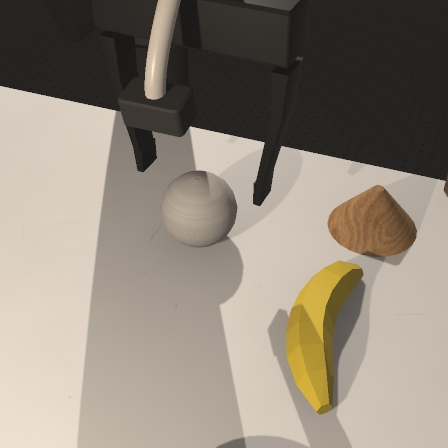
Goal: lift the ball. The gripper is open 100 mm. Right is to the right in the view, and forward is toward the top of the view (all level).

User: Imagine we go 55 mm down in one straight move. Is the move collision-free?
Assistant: Yes
